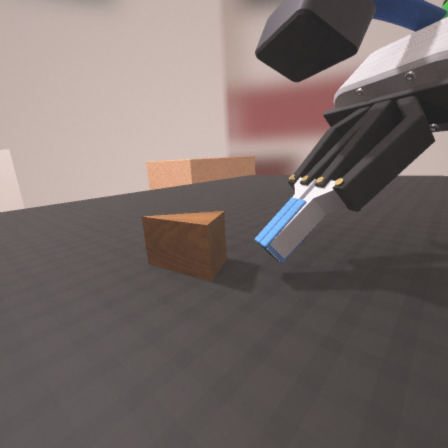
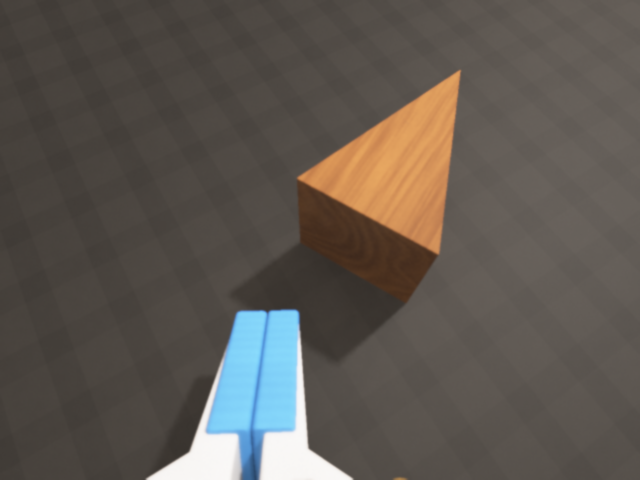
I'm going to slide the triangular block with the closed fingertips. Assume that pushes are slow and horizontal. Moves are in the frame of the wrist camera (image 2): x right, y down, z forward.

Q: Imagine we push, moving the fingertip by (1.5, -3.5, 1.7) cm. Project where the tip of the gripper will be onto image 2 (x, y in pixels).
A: (327, 206)

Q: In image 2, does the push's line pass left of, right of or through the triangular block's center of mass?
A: Left of it

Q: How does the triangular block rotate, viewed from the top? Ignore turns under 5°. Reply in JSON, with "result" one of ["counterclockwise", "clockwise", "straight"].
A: {"result": "clockwise"}

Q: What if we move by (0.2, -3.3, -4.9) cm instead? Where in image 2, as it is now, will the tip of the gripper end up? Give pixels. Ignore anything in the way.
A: (242, 182)
